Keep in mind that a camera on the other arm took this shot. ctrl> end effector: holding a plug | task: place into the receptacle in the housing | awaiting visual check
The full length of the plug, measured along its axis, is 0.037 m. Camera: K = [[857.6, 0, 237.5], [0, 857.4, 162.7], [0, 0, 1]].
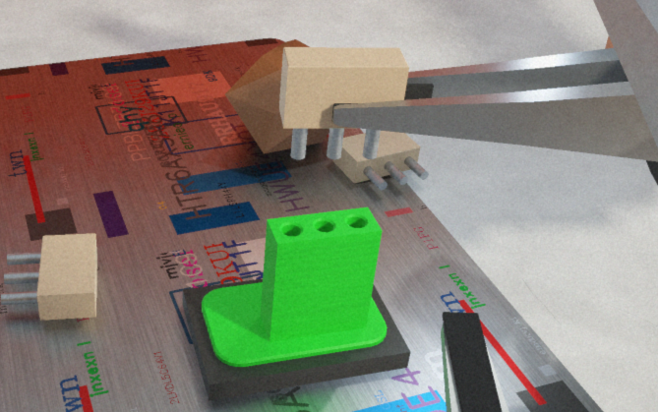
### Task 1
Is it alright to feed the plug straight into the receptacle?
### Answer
Not yet. Roll the plug 10 deg counterclockwise, as seen from its upper end. Then slide it straight in.
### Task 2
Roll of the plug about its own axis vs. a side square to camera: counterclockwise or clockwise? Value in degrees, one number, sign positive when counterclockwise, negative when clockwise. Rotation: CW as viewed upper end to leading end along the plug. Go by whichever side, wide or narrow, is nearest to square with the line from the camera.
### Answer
13
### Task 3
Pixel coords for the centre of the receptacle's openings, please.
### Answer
(324, 225)
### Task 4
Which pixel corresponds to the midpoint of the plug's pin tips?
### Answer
(333, 155)
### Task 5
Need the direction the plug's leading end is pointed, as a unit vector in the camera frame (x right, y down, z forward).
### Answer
[-0.04, 0.83, 0.56]
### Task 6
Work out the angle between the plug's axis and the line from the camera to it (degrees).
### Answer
57
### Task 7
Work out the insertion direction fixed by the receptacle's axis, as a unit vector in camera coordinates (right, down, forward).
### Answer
[-0.04, 0.83, 0.56]
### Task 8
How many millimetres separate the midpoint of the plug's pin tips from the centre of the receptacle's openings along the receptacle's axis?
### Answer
29 mm
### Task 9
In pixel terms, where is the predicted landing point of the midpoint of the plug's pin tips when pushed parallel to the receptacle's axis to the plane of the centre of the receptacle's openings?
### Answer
(325, 225)
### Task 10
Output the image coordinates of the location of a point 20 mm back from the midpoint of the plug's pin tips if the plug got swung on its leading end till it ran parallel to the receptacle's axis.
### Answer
(340, 103)
